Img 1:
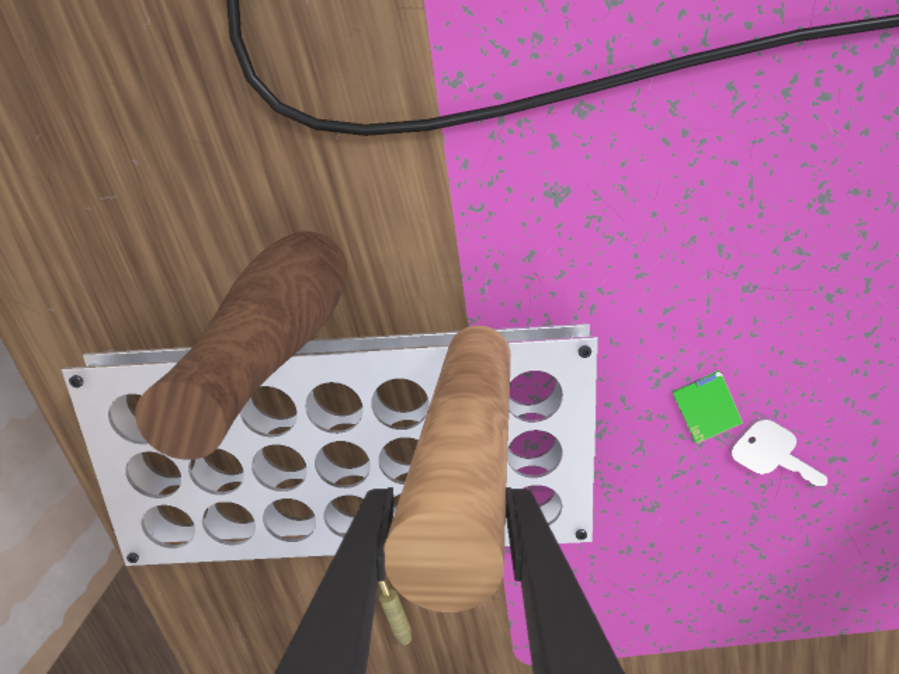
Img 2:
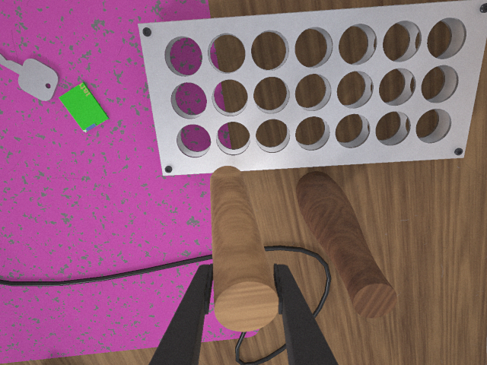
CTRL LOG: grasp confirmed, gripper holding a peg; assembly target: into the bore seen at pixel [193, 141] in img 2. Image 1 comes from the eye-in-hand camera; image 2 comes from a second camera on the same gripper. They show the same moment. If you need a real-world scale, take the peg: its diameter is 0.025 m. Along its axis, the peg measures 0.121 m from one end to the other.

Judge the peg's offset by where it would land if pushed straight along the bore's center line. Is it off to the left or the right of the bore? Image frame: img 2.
right
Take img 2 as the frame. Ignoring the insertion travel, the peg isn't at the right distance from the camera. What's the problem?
It's too far from the camera.
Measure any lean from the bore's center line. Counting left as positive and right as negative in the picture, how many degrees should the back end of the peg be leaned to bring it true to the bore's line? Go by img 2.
6.6°
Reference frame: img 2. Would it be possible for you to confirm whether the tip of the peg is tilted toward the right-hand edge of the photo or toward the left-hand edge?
It is tilted toward the left-hand edge.
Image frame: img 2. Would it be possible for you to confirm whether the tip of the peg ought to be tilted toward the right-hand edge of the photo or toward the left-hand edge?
It ought to be tilted toward the right-hand edge.
